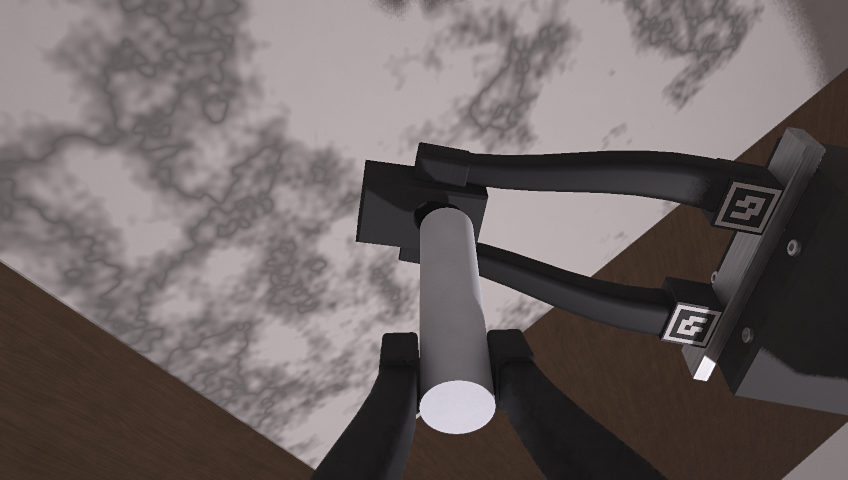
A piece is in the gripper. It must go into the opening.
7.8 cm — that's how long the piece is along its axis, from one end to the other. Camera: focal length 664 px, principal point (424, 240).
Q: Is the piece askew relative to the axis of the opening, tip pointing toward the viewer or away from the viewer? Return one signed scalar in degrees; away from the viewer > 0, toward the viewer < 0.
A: -1
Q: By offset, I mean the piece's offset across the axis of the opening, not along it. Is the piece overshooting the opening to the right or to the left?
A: right
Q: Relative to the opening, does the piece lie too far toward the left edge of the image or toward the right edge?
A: It lies too far toward the right edge.
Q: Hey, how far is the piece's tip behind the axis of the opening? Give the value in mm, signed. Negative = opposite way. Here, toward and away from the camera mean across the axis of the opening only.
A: -2.2
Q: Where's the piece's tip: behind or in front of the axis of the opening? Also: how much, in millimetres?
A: 2.2 mm in front
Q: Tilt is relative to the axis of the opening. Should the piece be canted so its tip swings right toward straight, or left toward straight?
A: Left
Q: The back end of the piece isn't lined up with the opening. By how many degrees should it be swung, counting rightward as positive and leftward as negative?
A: +2°
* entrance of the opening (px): (432, 217)
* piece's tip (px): (445, 217)
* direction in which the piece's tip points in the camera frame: [0.00, -0.54, 0.84]
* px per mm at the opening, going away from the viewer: 2.7
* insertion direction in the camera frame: [-0.04, -0.52, 0.85]
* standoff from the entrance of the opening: 4.5 mm
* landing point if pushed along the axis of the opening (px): (444, 210)
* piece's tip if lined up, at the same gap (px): (432, 224)
